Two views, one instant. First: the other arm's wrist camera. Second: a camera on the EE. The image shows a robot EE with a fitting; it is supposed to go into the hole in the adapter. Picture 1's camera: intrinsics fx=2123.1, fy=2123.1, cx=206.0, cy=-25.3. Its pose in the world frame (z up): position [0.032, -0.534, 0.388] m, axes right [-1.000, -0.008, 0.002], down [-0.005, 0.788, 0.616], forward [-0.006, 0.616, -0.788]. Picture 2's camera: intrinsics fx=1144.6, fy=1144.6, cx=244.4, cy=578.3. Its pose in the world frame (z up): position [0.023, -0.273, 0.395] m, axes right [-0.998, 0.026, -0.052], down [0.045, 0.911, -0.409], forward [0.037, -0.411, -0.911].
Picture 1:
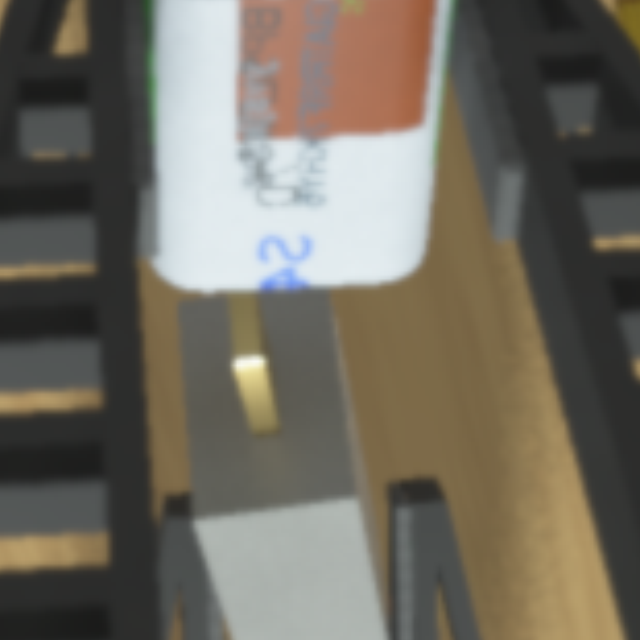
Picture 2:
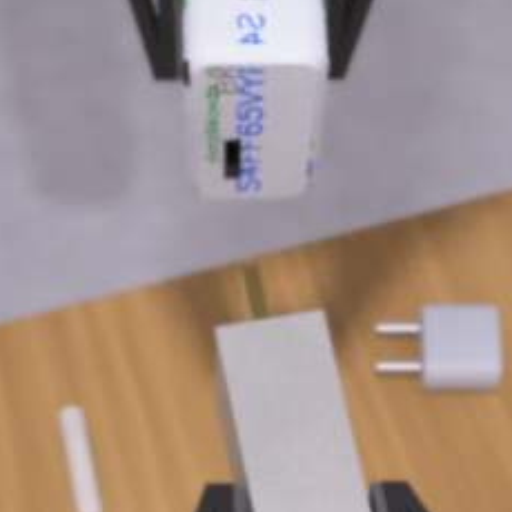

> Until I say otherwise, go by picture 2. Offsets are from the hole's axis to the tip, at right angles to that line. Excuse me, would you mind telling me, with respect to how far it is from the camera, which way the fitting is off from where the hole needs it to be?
Too near the camera
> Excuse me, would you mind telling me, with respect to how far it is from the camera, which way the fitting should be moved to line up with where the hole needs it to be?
Farther from the camera
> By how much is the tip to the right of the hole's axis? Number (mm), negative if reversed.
1.9
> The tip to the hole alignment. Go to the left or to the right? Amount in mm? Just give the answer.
1.9 mm left
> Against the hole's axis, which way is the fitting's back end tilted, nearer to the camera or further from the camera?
Further
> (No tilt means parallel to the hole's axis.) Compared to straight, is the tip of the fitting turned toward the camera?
Yes
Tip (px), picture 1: x=244, y=321
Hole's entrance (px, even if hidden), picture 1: x=225, y=102
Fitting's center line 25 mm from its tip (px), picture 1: x=278, y=454
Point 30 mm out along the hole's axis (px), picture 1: x=221, y=328
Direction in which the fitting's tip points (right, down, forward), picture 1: [-0.15, -0.66, -0.74]
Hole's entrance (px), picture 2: x=232, y=160
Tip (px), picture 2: x=248, y=279
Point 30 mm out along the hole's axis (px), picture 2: x=237, y=314
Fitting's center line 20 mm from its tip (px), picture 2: x=274, y=397
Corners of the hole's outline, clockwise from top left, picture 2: x=223, y=139, x=241, y=139, x=240, y=179, x=223, y=179
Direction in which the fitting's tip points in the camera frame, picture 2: [-0.19, -0.95, 0.25]
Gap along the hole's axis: 25.6 mm
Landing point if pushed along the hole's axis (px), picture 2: x=243, y=147
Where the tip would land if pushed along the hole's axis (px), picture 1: x=249, y=126
